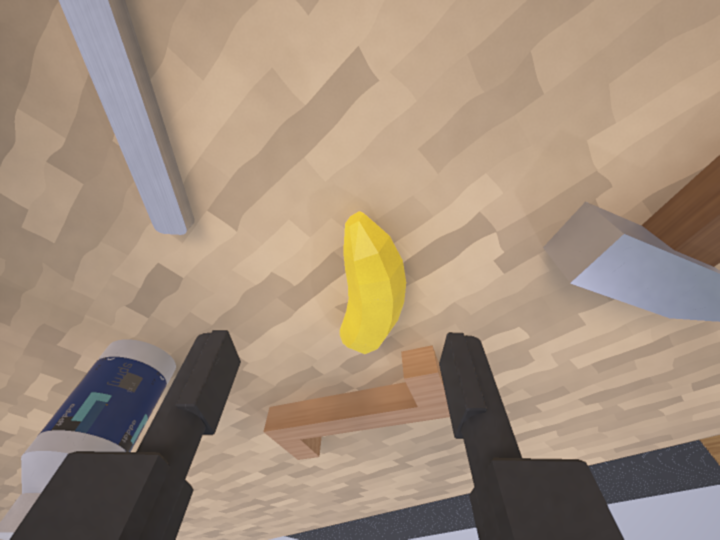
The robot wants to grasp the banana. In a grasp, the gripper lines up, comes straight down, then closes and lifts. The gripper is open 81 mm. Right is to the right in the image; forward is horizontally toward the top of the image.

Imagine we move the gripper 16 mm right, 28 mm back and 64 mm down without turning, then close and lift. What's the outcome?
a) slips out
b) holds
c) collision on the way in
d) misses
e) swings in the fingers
b

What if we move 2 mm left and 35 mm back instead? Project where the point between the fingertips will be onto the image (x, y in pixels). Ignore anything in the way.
[336, 394]
